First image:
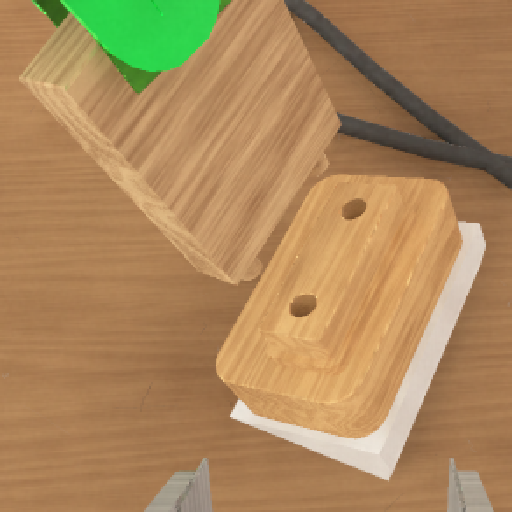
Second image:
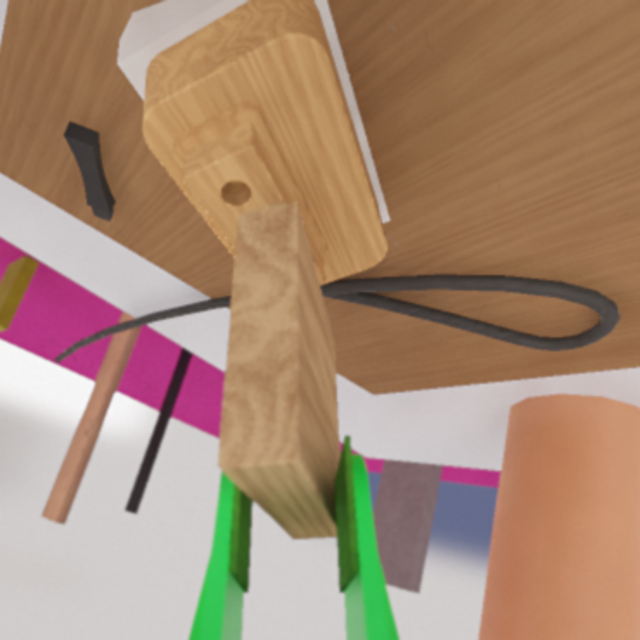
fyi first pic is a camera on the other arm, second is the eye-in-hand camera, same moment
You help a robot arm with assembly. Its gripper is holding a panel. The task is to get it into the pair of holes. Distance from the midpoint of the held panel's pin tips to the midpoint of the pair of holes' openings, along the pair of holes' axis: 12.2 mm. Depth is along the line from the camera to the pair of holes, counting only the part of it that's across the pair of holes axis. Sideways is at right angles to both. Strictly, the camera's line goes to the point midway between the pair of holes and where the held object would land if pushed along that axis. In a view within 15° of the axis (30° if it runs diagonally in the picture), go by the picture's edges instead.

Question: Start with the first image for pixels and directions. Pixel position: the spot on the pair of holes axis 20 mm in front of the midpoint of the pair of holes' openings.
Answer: (296, 197)
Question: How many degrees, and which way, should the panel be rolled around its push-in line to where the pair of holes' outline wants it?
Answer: 9° counterclockwise.
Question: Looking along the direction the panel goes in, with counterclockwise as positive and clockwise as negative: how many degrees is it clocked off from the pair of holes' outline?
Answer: -9°
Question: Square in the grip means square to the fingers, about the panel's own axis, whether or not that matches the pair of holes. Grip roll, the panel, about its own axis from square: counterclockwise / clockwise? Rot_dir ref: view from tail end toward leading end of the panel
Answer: Counterclockwise
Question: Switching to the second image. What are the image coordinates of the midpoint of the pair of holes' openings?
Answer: (264, 238)
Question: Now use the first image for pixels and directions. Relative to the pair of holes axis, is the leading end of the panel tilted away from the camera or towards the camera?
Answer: Away
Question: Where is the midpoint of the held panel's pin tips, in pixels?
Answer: (285, 218)
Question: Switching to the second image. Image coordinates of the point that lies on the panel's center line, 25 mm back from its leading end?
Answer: (294, 344)
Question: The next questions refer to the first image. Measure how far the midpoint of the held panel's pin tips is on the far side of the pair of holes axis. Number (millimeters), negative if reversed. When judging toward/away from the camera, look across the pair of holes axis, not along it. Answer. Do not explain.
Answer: +5.6
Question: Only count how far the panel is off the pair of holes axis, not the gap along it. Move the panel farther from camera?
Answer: No
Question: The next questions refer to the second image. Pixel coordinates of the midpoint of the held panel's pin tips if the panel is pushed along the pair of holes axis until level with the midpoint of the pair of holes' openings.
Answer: (290, 229)
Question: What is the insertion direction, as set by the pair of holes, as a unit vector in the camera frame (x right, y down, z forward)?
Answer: [-0.09, -0.91, 0.40]
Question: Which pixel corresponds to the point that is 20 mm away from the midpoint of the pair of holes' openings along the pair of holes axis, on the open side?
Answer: (270, 298)
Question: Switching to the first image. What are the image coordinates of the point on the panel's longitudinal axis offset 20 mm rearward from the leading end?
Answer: (247, 161)
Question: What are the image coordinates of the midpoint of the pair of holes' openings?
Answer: (328, 255)
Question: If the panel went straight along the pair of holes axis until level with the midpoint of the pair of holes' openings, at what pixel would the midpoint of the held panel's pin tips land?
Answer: (305, 252)
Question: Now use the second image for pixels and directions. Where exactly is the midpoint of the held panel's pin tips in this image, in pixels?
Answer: (294, 264)
